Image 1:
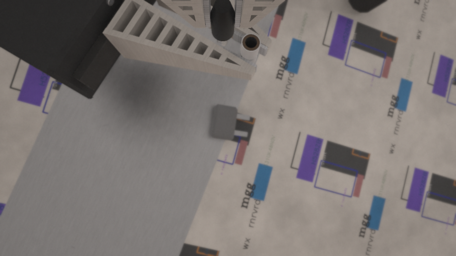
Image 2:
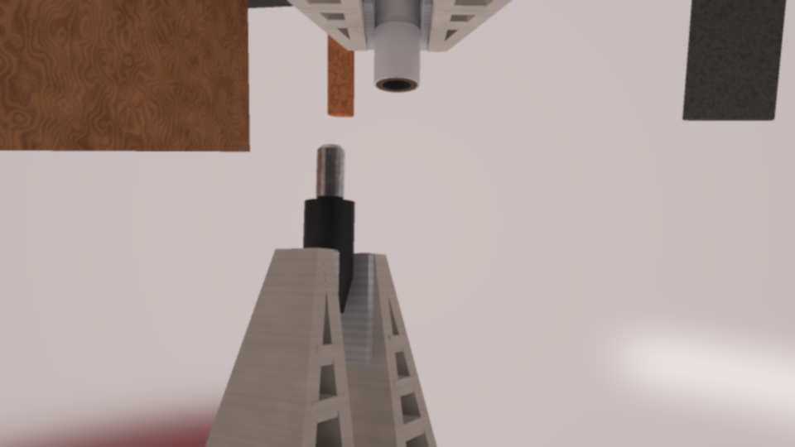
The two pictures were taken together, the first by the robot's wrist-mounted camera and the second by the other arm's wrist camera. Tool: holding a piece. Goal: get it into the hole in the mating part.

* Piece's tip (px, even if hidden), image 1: [222, 40]
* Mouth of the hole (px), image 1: [251, 42]
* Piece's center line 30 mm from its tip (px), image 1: [222, 8]
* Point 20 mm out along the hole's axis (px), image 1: [254, 24]
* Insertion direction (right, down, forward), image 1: [-0.02, 0.15, 0.99]
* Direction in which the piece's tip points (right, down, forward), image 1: [-0.01, 0.15, 0.99]
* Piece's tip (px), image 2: [331, 146]
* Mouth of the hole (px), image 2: [396, 85]
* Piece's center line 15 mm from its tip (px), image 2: [329, 222]
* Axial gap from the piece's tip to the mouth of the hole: 16.0 mm
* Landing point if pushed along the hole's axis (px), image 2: [333, 67]
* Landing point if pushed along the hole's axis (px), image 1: [222, 53]
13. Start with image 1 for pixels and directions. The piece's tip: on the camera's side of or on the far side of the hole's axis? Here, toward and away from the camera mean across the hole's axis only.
Camera's side
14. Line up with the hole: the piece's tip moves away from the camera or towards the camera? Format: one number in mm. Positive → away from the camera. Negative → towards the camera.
7.7
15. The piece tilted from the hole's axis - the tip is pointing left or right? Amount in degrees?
0°
